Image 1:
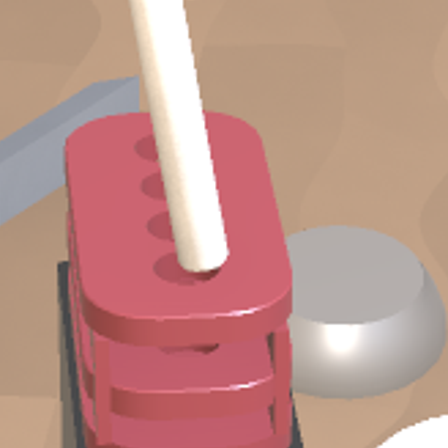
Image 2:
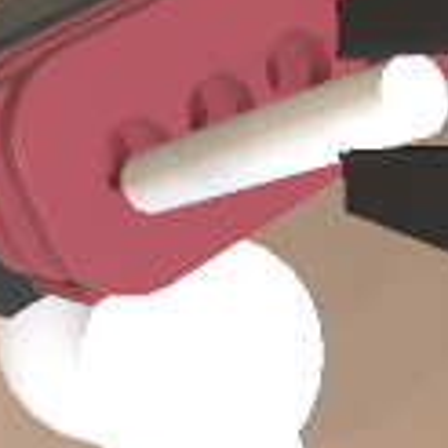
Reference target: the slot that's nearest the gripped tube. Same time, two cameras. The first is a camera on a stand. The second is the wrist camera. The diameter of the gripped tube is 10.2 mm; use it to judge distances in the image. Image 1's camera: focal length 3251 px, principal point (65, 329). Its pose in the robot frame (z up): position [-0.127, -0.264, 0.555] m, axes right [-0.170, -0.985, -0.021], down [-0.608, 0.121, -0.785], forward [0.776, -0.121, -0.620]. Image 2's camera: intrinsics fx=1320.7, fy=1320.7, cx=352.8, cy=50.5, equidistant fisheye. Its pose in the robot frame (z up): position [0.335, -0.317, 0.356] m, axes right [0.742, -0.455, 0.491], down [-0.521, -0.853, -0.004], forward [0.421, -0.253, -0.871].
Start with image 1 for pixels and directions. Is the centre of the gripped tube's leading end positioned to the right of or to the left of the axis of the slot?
right

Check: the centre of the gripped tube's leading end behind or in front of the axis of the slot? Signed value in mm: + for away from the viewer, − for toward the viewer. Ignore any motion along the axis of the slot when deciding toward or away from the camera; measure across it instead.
-1.1

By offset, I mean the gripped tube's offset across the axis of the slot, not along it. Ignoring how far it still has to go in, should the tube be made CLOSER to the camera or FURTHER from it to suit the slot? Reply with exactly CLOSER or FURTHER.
FURTHER

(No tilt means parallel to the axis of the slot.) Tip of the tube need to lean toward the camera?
No

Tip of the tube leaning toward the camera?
Yes

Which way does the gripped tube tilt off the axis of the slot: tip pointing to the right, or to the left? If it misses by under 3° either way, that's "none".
right

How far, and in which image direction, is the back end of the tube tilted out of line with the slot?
9.2° to the left
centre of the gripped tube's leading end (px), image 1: (203, 261)
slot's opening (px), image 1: (186, 267)
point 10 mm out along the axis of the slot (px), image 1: (186, 224)
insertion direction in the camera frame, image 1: [0.03, 0.86, 0.51]
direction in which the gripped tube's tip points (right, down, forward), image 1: [0.18, 0.88, 0.44]
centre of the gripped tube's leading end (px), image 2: (147, 182)
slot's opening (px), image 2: (139, 159)
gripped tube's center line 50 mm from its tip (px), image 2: (323, 125)
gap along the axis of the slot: 2.0 mm
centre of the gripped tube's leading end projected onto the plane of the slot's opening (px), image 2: (141, 182)
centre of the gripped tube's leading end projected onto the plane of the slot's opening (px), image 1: (203, 269)
